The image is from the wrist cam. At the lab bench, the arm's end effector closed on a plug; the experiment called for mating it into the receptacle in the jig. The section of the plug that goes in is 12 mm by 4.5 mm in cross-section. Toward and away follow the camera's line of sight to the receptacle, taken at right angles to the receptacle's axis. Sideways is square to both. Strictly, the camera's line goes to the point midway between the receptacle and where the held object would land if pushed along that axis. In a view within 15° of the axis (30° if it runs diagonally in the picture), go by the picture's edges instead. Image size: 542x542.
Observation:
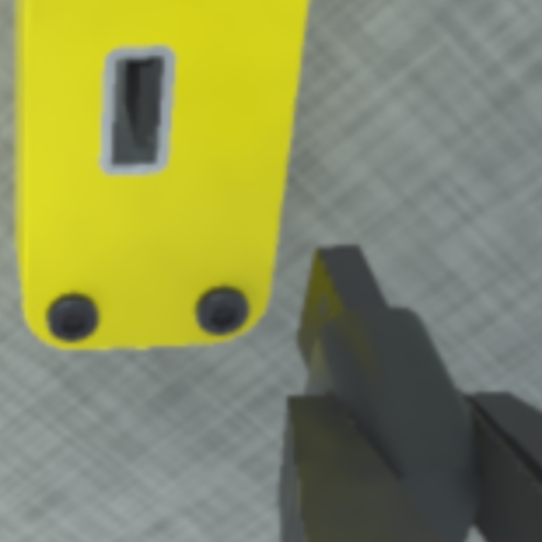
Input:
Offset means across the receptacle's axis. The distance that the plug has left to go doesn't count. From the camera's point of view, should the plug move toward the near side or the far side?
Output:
Toward the near side.
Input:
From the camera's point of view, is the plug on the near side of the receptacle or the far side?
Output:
The far side.
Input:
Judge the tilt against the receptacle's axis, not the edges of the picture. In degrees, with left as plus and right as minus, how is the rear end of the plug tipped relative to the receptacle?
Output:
-2°
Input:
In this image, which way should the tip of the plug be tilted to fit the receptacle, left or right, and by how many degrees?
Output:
Right, 2 degrees
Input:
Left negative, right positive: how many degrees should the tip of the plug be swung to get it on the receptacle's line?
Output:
2°
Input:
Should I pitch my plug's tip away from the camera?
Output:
Yes.
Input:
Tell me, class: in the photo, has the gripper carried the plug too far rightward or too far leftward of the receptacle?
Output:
It has carried it too far rightward.
